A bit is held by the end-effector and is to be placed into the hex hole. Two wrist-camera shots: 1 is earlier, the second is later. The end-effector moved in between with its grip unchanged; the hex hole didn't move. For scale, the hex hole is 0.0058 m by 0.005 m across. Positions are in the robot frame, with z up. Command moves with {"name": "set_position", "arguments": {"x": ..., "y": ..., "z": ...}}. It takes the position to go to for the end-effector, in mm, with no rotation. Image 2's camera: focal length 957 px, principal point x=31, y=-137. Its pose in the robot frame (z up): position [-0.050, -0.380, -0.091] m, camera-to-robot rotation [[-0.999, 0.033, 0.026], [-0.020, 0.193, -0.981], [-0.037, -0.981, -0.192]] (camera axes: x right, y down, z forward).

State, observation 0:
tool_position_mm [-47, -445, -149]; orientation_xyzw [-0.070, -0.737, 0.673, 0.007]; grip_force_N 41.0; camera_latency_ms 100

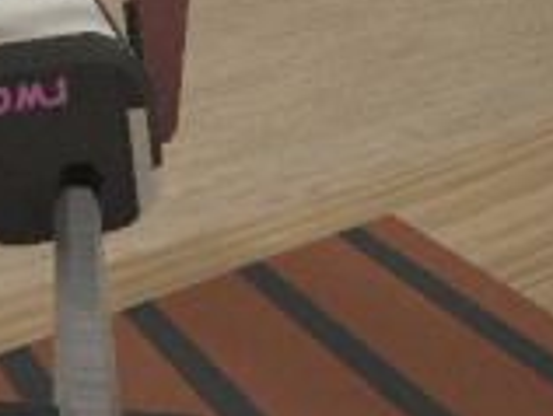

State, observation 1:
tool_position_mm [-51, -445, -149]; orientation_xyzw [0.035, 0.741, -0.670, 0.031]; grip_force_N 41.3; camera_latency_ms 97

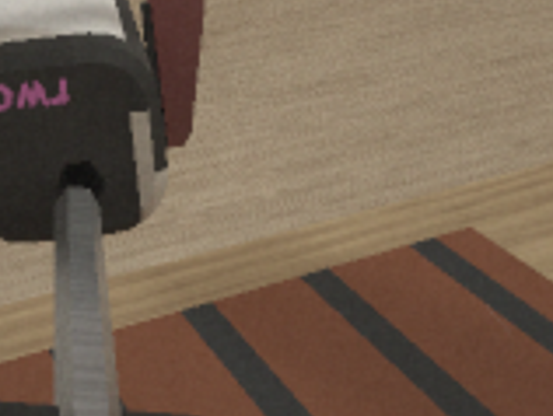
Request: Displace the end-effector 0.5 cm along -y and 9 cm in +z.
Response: {"name": "set_position", "arguments": {"x": -51, "y": -450, "z": -59}}
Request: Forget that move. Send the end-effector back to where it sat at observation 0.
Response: {"name": "set_position", "arguments": {"x": -47, "y": -445, "z": -149}}
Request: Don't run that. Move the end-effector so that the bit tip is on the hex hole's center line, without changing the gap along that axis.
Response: {"name": "set_position", "arguments": {"x": -52, "y": -445, "z": -147}}
